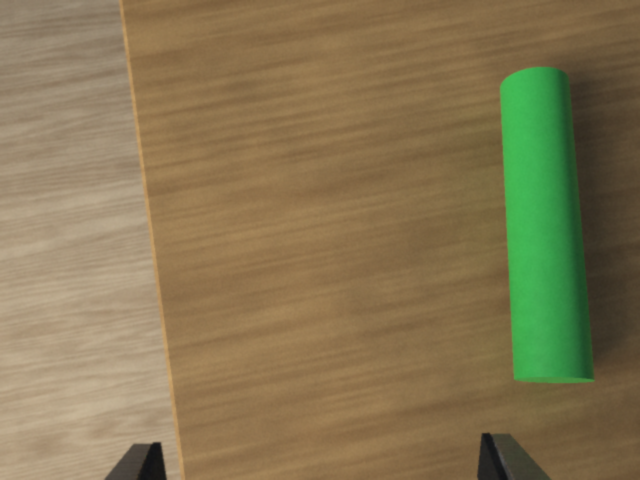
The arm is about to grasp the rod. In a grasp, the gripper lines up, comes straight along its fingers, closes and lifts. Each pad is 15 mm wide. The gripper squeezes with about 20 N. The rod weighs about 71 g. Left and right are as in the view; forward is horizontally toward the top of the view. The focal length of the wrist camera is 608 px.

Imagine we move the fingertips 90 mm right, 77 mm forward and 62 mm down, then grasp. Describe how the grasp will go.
It's held firmly, and lifts cleanly.

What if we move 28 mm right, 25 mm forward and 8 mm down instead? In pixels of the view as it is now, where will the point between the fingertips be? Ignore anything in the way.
[419, 363]

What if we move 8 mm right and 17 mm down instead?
[350, 454]

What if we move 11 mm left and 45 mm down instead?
[289, 450]
